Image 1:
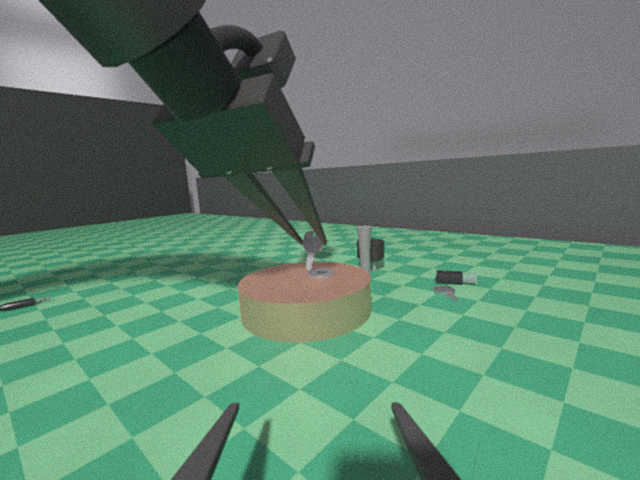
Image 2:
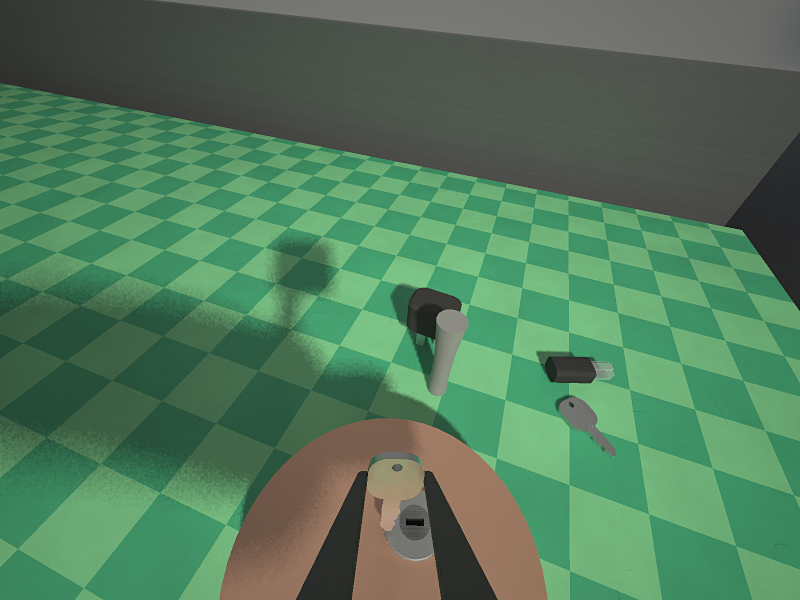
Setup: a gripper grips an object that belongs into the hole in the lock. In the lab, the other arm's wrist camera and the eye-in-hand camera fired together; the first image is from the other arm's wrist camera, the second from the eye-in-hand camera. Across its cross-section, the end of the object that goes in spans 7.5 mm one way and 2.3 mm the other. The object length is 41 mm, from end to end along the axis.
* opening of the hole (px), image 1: (320, 272)
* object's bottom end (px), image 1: (309, 270)
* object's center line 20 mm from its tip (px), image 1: (312, 250)
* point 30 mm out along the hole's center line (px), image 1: (319, 243)
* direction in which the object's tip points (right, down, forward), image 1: [-0.14, 0.98, -0.12]
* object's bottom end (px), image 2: (388, 528)
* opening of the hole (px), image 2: (414, 522)
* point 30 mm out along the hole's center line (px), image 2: (421, 499)
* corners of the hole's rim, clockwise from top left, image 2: (405, 518), (423, 518), (424, 525), (405, 525)
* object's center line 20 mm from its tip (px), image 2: (393, 494)
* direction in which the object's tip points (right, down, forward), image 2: [-0.10, 0.92, 0.38]
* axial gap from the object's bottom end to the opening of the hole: 2 mm
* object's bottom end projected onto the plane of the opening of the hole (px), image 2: (388, 529)
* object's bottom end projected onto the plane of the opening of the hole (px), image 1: (309, 272)
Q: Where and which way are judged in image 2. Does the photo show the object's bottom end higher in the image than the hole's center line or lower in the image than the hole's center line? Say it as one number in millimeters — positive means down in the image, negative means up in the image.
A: 3
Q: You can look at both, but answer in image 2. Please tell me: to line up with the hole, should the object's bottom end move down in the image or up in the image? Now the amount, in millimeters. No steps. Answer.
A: 3 mm up
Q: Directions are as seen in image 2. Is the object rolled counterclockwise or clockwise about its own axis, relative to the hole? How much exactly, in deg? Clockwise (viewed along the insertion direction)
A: 1 deg counterclockwise
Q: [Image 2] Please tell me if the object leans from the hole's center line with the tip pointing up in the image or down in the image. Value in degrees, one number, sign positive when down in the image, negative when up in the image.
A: 21
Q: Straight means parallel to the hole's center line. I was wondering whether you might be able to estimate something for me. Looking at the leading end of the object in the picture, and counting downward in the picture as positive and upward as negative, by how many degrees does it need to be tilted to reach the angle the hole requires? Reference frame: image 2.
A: -21°
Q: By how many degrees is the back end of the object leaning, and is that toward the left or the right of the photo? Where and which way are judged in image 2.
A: 3°, toward the right.
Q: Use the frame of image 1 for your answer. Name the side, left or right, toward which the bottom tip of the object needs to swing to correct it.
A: right
